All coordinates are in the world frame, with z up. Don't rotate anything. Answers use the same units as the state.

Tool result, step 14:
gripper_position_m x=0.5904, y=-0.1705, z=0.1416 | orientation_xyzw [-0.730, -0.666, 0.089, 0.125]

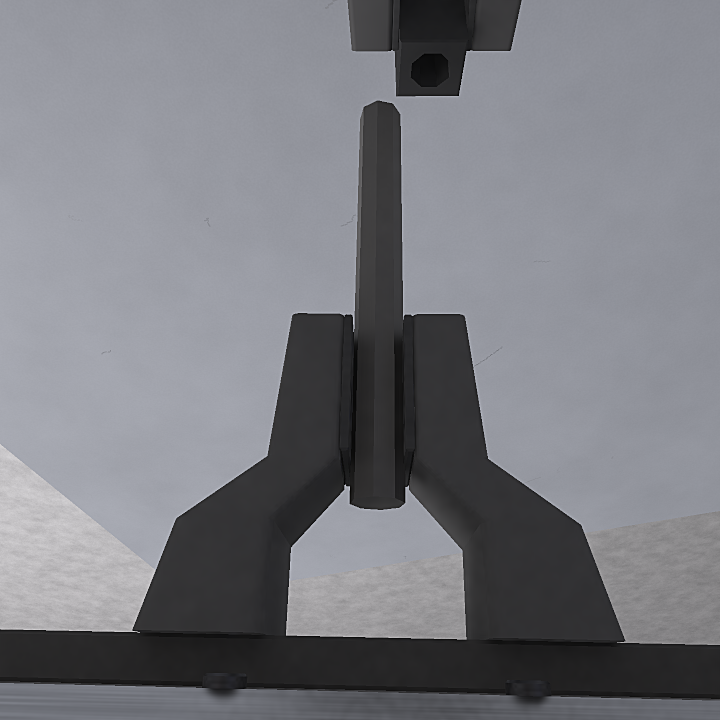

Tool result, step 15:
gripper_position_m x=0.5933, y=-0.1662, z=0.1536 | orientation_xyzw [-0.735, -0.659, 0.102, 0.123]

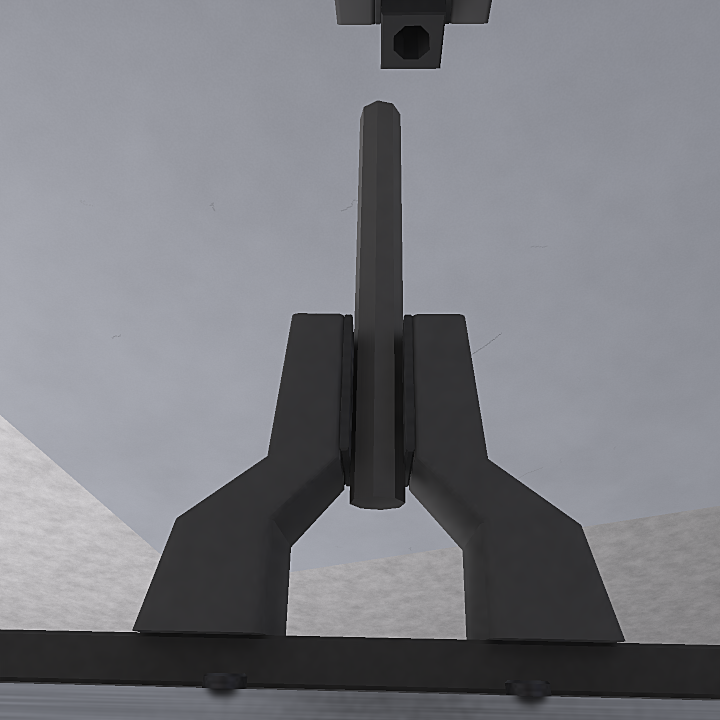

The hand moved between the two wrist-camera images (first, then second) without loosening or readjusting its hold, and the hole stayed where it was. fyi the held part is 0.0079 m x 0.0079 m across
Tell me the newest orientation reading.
[-0.735, -0.659, 0.102, 0.123]
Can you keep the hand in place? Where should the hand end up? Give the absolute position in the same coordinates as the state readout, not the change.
x=0.5933, y=-0.1662, z=0.1536
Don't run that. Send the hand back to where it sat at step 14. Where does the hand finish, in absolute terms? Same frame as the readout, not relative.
x=0.5904, y=-0.1705, z=0.1416
